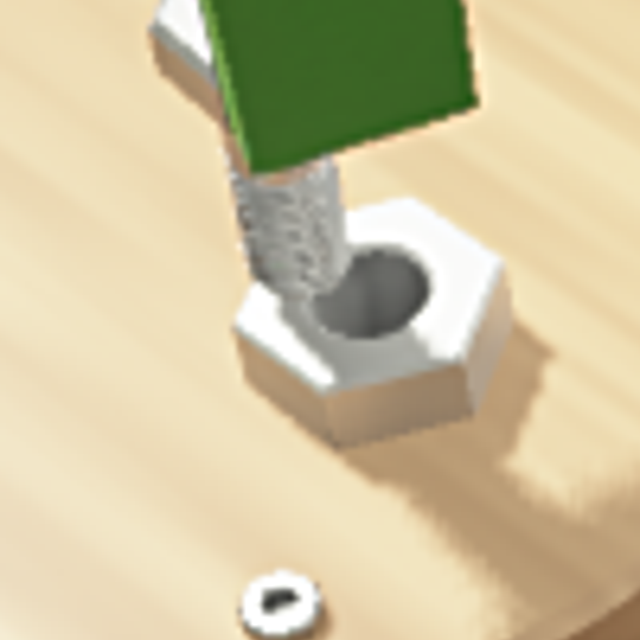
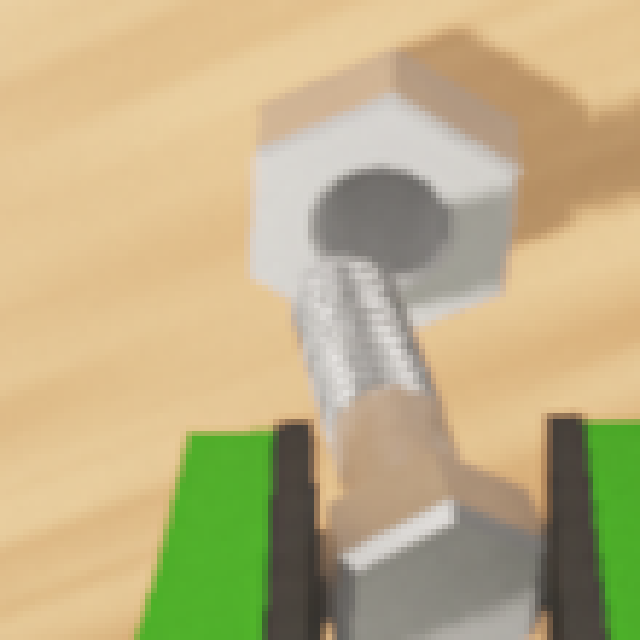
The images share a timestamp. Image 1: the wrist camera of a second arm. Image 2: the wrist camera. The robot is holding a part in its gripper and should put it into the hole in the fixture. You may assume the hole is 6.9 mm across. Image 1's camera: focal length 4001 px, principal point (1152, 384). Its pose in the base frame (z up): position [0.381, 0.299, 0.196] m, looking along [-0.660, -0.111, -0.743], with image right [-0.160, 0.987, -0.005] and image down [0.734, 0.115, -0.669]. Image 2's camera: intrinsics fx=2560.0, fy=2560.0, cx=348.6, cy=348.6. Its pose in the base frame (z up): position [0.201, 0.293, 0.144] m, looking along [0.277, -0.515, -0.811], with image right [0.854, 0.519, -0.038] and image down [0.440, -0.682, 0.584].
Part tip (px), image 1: (298, 258)
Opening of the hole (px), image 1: (368, 289)
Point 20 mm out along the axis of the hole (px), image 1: (310, 27)
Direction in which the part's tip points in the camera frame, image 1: [-0.09, 0.51, 0.86]
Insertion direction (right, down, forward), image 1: [0.01, 0.67, 0.74]
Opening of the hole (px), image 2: (382, 227)
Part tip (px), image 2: (344, 299)
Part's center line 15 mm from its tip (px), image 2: (401, 474)
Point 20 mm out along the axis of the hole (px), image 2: (370, 468)
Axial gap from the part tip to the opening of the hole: 2 mm
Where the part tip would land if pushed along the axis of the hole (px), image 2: (345, 278)
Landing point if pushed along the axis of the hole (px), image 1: (304, 282)
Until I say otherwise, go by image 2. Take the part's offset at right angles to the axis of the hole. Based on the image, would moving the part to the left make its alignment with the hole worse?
Yes
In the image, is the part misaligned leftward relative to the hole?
Yes
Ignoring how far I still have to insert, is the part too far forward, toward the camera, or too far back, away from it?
It's too far back.
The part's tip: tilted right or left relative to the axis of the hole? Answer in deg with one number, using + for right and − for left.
-13
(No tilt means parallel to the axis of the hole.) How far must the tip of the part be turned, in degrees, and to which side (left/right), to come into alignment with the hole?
13 degrees, right
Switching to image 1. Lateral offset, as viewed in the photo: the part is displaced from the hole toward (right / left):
Left
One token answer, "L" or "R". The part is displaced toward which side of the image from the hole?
L
